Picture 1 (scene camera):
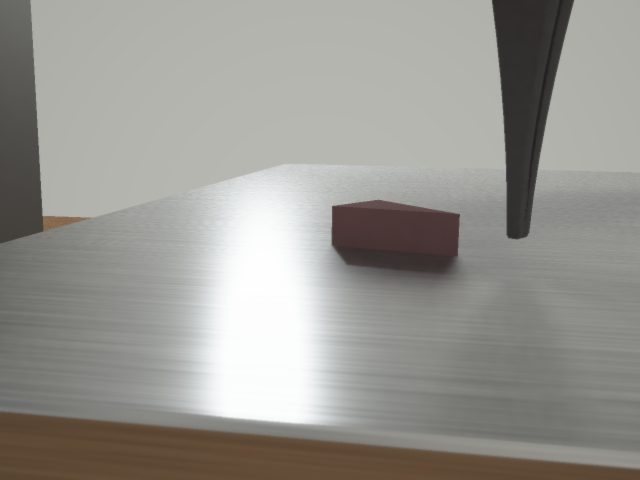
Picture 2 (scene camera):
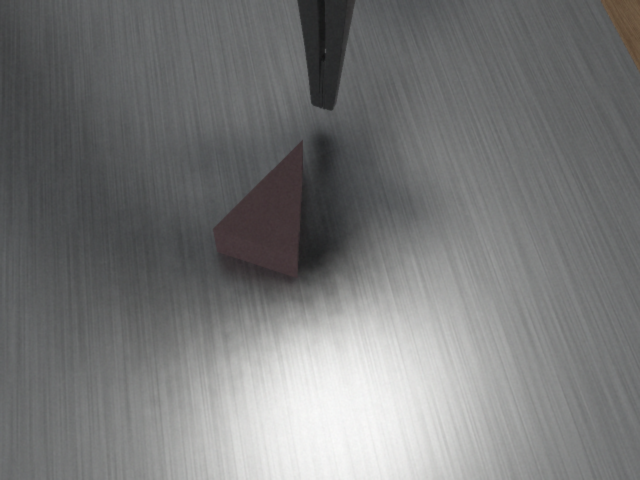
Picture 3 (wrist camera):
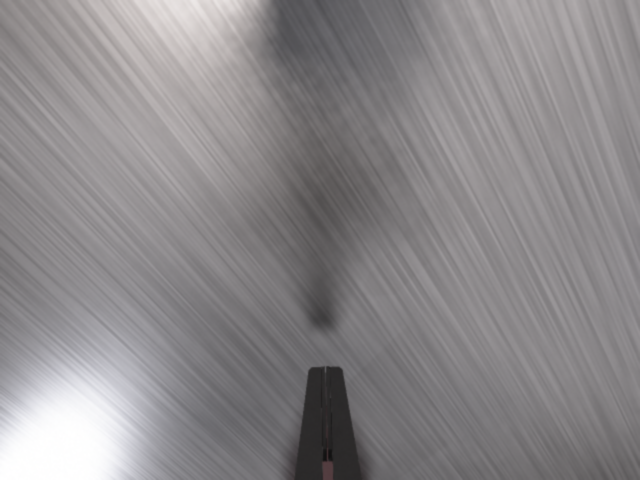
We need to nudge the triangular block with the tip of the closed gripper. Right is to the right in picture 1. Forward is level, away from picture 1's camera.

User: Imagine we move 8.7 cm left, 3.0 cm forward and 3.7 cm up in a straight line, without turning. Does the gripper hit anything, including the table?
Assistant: No
